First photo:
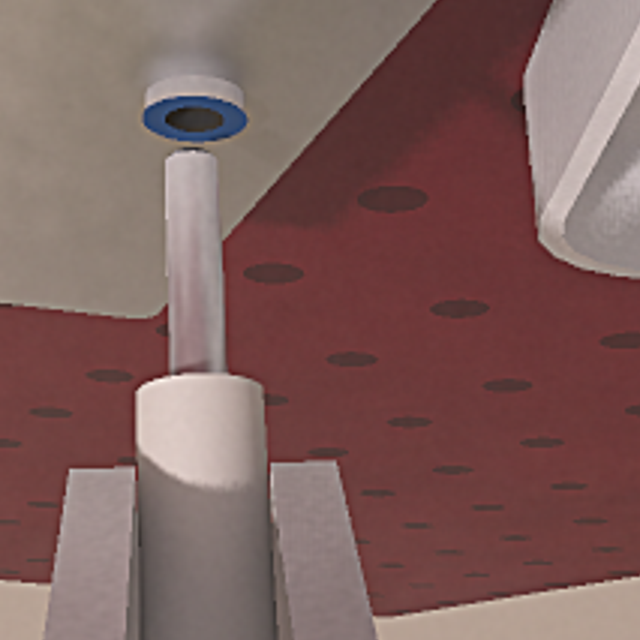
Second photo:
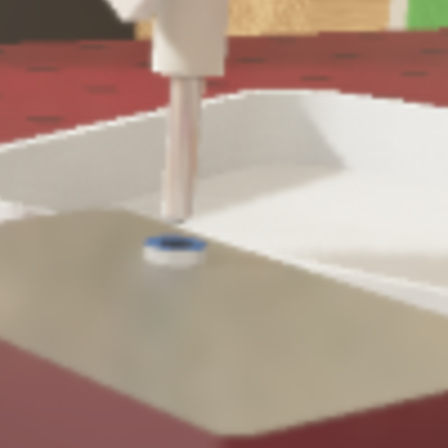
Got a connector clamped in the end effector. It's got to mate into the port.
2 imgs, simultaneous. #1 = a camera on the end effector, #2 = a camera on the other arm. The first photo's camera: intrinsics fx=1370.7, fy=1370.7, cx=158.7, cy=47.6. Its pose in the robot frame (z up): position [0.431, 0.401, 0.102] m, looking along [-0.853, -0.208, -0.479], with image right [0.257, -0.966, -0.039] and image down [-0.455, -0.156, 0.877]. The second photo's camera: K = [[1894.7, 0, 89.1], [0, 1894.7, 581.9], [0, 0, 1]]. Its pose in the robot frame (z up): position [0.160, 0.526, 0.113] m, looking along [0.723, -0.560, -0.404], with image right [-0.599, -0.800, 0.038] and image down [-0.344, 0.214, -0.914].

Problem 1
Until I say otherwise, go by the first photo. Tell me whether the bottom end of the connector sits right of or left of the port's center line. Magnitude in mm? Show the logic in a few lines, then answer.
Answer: Tip at (190, 155), port at (194, 119)
Gap along the axis ≈ 3.0 mm
Pushed straight in, it lands at (191, 119)
Its miss has a component of 2.8 px left
Scale that way ≈ 13.11 px/mm
Offset = 2.8 / 13.11 = 0.2 mm
Answer: 0.2 mm left
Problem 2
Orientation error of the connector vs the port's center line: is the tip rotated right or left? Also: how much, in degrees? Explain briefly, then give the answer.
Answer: Tip at (190, 155)
30 mm back along its center line: (206, 576)
If it were straight, that would be at (178, 578)
The difference has a component of 28.6 px right
At about 15.49 px/mm, that's 28.6 / 15.49 = 1.8 mm
Its tail end leans asin(1.8 / 30) = 3° that way, so its tip points left
Answer: 3° left
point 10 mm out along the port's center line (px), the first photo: (191, 243)
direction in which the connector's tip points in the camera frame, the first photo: [-0.02, -0.87, 0.50]
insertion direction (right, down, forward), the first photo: [0.04, -0.88, 0.48]
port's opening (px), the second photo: (176, 243)
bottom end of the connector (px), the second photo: (177, 221)
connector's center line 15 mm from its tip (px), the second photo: (186, 97)
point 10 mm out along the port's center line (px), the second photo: (180, 163)
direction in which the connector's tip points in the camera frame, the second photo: [-0.06, 0.94, 0.34]
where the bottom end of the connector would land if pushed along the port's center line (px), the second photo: (175, 244)
